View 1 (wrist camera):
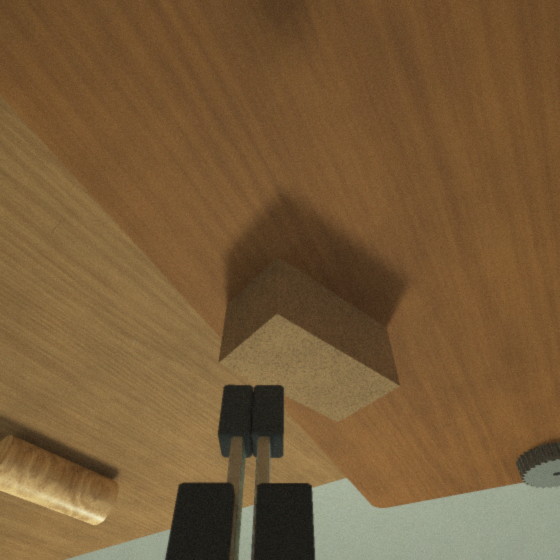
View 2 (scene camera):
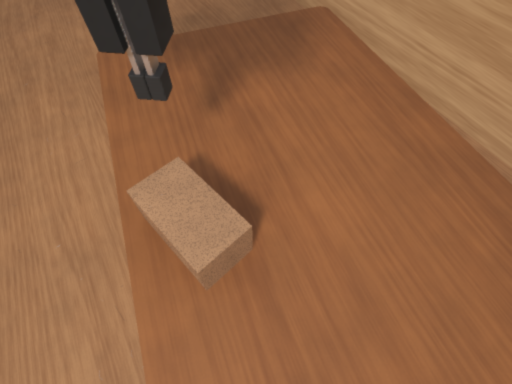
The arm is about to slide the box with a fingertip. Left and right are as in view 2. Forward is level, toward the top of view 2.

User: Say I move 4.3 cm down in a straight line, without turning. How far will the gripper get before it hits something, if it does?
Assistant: All the way
